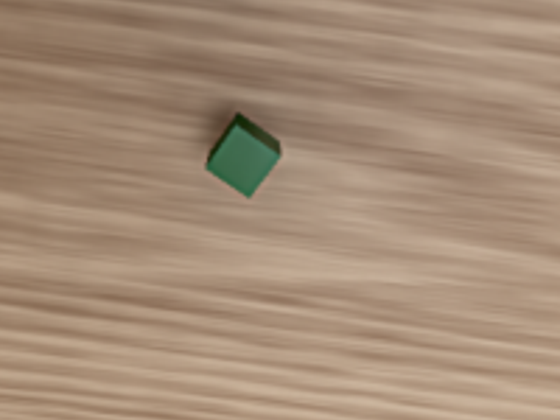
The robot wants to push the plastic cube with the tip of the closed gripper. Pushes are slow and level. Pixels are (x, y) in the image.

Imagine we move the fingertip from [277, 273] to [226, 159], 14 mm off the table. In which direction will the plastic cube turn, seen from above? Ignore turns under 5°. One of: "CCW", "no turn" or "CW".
CW
